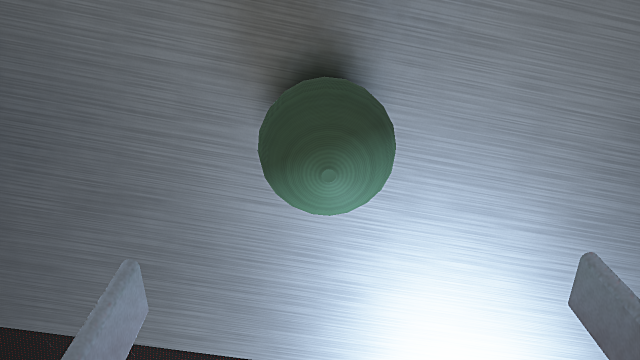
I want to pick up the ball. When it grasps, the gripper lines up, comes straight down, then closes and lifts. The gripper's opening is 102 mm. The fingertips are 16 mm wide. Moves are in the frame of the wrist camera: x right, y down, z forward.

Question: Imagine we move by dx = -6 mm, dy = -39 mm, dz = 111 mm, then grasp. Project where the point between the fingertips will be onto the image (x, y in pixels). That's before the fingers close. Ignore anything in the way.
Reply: [327, 149]

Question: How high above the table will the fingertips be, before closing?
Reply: 38 mm

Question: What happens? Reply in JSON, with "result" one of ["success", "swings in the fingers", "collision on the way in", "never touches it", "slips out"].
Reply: {"result": "success"}

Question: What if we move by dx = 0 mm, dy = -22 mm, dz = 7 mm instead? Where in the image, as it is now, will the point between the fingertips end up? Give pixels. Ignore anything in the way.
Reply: [357, 190]

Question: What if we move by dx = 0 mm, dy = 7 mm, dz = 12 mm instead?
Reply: [355, 299]

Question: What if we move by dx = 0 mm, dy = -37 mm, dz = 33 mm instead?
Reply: [350, 140]

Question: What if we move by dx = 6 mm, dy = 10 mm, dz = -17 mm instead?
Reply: [397, 351]

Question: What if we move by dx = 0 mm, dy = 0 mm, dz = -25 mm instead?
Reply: [371, 312]

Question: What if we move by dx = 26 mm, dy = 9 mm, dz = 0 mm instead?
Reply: [469, 319]

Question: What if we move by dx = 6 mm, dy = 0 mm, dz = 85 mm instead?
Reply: [355, 237]

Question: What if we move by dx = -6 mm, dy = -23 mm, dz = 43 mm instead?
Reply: [330, 183]
